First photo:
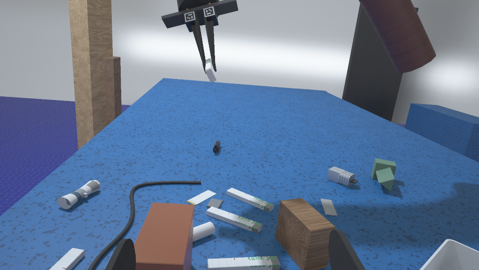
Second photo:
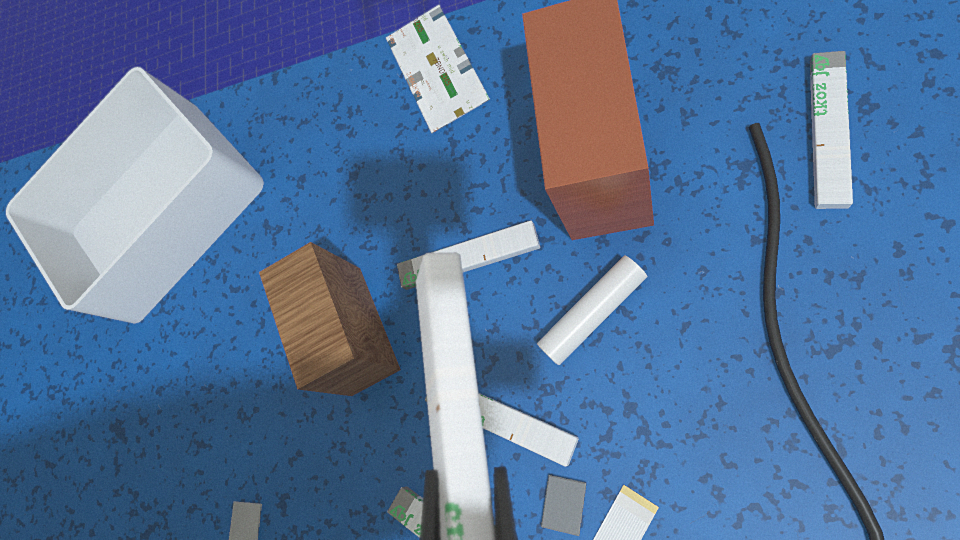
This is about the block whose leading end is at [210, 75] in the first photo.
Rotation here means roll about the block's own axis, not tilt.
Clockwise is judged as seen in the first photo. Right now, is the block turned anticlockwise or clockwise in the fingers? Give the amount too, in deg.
Anticlockwise, 11°
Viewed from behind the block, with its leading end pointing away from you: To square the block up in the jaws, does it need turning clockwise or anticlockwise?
Anticlockwise
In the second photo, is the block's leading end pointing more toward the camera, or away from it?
Away
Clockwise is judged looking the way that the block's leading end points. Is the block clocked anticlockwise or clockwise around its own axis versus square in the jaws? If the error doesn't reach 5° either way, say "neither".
Clockwise
